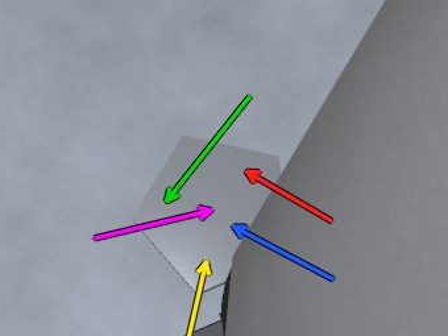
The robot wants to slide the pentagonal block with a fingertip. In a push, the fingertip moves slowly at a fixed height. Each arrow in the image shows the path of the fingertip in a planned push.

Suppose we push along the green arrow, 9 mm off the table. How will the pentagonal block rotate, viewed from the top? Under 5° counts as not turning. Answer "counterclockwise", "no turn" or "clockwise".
counterclockwise
